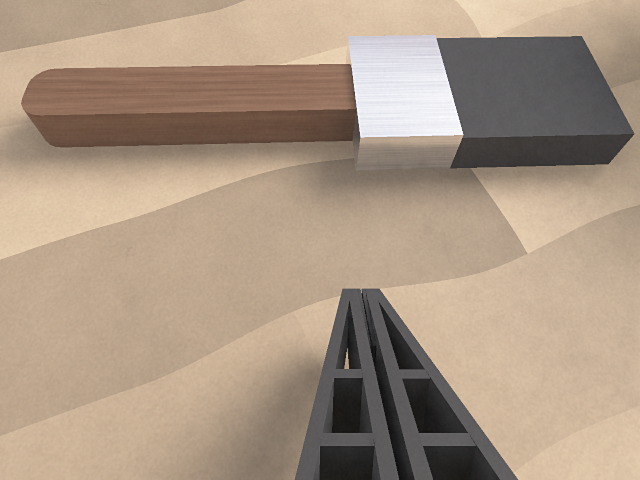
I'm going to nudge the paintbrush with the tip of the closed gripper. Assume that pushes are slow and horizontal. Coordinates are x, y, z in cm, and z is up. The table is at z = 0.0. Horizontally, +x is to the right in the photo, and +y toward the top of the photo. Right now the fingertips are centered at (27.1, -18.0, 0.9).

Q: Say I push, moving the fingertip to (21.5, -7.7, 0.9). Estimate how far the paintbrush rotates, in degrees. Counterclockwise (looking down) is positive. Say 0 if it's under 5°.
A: -30
